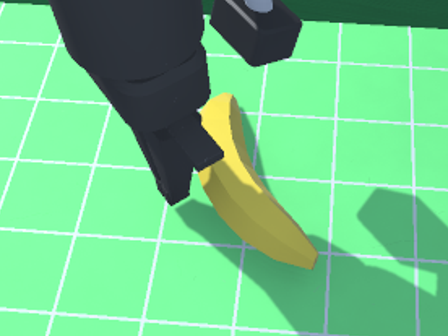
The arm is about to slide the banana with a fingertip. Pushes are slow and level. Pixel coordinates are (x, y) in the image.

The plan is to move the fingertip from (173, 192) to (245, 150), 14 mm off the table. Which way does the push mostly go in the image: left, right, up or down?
right

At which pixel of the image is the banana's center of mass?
(238, 177)

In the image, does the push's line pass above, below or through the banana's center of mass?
Above it

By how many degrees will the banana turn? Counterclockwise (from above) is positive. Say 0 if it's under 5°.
-33
